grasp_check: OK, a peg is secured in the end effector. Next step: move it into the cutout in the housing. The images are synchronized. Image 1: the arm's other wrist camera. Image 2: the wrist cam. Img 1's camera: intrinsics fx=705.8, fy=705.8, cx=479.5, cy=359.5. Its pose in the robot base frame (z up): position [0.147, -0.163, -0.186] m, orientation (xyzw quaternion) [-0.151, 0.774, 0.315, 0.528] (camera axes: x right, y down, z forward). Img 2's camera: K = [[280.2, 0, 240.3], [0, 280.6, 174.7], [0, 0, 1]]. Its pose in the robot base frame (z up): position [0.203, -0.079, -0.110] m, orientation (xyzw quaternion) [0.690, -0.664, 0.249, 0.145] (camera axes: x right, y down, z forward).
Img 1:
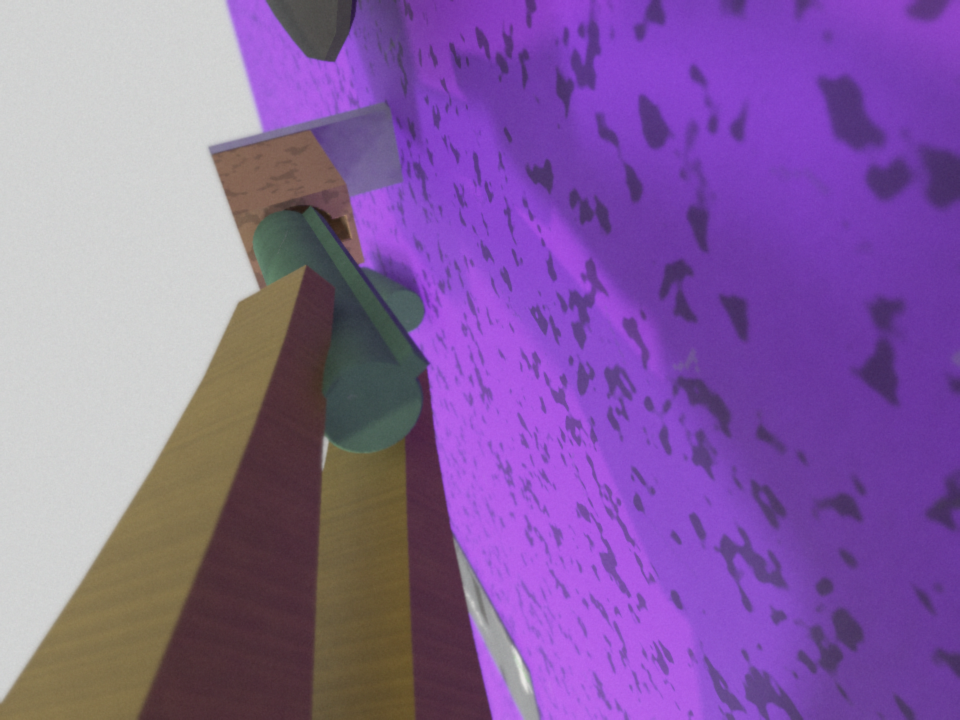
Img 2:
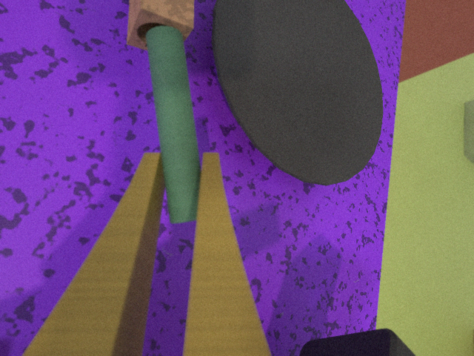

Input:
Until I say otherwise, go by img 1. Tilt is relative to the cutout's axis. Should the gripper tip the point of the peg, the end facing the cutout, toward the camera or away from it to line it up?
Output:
Toward the camera

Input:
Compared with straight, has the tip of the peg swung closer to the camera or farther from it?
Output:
farther

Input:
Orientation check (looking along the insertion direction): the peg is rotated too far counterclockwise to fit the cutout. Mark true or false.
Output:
True

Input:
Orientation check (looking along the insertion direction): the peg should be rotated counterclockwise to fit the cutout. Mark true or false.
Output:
False

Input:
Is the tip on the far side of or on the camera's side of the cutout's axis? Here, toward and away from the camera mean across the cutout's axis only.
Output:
Camera's side

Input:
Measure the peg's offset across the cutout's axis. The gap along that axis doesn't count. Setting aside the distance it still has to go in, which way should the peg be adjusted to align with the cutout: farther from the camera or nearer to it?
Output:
Farther
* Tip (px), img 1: (286, 242)
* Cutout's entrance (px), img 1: (302, 240)
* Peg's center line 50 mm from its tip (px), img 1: (353, 370)
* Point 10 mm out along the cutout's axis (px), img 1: (315, 267)
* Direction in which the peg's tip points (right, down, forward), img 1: [-0.38, -0.43, 0.82]
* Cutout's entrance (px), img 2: (158, 36)
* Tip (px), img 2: (164, 36)
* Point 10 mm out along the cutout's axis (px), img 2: (157, 65)
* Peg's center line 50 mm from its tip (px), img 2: (185, 191)
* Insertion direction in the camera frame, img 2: [0.00, -0.99, 0.15]
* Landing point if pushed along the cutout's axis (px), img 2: (164, 33)
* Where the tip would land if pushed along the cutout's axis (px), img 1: (285, 239)
